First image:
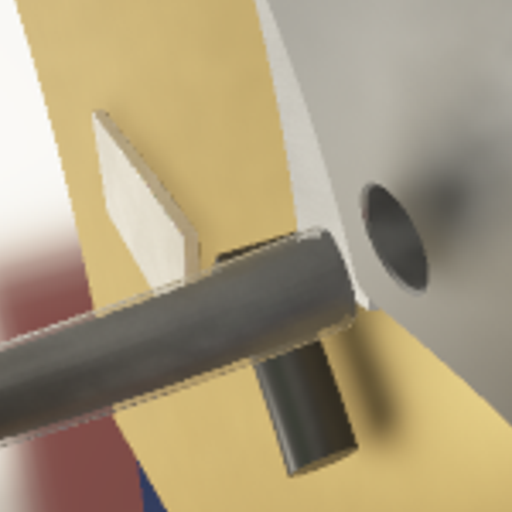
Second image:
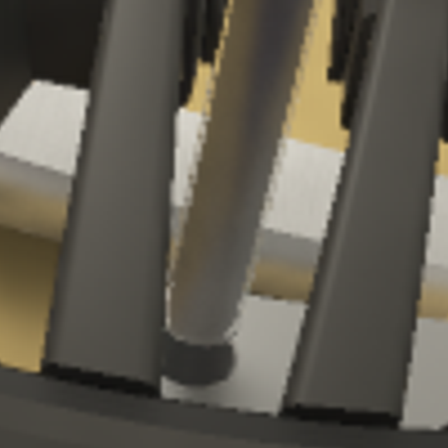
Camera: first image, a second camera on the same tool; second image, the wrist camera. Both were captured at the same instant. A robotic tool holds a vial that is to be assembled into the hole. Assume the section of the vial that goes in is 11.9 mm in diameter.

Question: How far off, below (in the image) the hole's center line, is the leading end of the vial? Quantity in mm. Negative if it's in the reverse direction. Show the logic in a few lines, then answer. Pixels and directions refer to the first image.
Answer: Leading end at [339, 273], hole at [393, 239]
Gap along the axis ≈ 8.5 mm
Pushed straight in, it lands at [395, 240]
Its miss has a component of 1.4 px toward the bottom of the picture
Scale that way ≈ 8.74 px/mm
Offset = 1.4 / 8.74 = 0.2 mm
=> 0.2

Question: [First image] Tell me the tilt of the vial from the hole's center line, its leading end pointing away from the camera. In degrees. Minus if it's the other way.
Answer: -7
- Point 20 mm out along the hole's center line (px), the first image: [254, 319]
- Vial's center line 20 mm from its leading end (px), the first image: [181, 334]
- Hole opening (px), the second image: [193, 352]
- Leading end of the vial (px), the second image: [199, 322]
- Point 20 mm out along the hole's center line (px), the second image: [207, 272]
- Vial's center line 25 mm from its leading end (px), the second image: [229, 194]
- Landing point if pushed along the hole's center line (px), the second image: [193, 354]
